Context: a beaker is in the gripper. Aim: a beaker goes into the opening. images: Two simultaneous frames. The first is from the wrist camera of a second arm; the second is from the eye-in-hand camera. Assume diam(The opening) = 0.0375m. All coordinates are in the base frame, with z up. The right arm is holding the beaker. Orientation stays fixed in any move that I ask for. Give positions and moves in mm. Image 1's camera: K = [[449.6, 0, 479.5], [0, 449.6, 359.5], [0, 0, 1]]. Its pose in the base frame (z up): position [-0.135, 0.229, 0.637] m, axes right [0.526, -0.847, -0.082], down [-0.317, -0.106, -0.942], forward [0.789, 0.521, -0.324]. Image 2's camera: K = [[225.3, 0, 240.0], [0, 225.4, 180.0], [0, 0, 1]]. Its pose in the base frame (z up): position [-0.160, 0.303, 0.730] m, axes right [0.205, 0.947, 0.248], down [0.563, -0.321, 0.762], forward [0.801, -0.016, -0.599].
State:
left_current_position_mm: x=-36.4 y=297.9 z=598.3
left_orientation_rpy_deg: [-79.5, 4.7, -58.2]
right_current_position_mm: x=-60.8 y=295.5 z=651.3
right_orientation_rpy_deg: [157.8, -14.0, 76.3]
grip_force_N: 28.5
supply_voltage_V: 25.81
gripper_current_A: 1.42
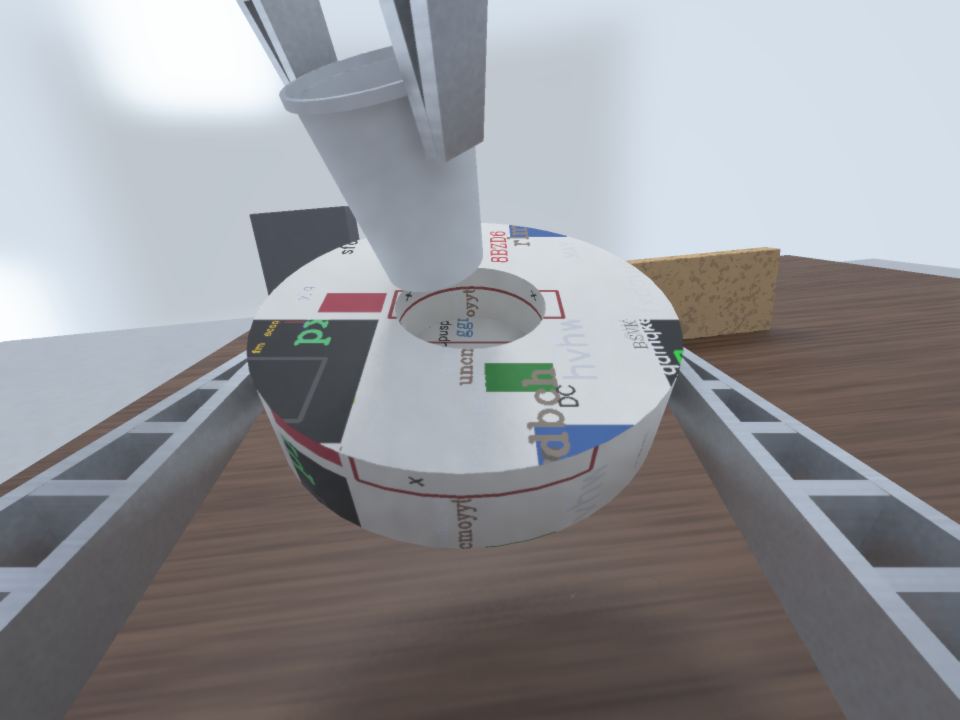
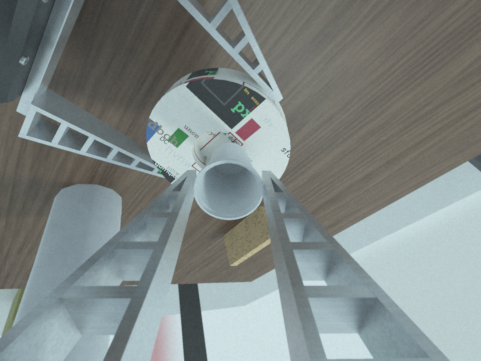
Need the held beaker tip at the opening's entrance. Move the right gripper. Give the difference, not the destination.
x=2.3 y=-7.8 z=-10.4

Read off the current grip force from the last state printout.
28.5 N

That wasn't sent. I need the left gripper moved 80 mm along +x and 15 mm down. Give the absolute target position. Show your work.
Now at x=-36.4 y=297.9 z=598.3
Move by x=80.0 y=0.0 z=-15.0
x: -36.4 + 80.0 = 43.6
y: 297.9 + 0.0 = 297.9
z: 598.3 - 15.0 = 583.3
Final answer: x=43.6 y=297.9 z=583.3
